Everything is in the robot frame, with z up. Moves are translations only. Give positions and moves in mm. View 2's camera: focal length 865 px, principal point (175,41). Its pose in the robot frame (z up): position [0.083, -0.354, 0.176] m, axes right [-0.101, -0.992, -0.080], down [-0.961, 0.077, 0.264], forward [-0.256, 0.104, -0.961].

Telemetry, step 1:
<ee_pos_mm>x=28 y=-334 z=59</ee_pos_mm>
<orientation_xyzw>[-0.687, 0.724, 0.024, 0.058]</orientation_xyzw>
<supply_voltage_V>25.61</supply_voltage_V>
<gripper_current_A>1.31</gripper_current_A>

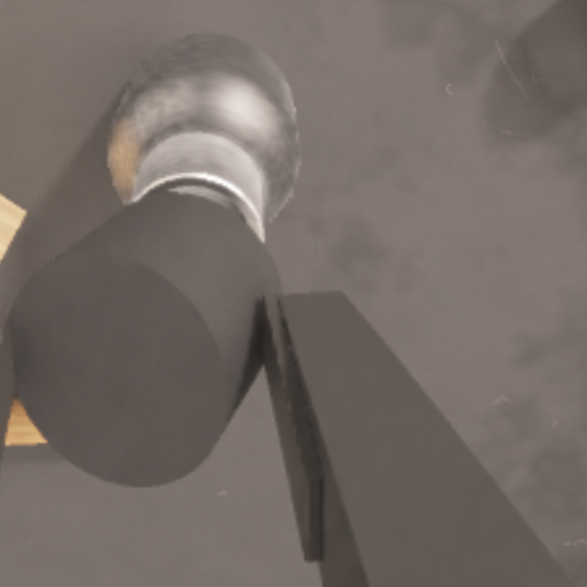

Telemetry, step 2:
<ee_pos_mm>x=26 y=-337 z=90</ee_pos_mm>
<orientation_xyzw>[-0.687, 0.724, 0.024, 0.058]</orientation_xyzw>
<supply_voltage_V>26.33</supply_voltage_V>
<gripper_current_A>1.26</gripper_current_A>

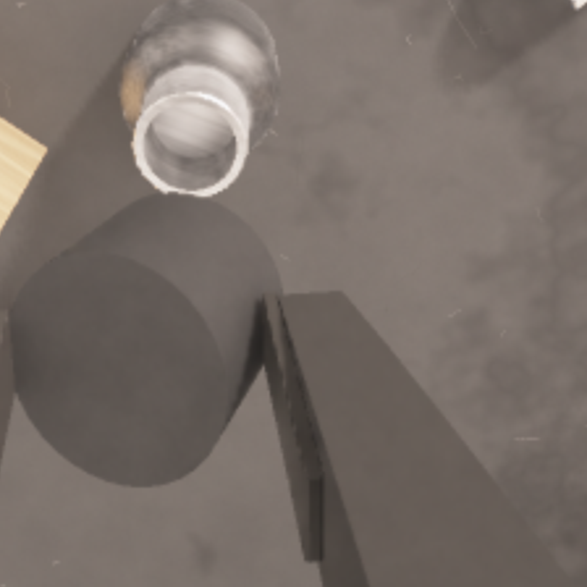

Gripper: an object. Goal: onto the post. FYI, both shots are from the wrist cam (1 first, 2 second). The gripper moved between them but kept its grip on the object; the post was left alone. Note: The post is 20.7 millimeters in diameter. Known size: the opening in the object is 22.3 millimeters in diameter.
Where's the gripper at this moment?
x=26 y=-337 z=90

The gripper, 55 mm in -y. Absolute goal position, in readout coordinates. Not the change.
x=26 y=-392 z=90

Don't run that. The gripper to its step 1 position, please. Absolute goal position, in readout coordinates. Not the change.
x=28 y=-334 z=59
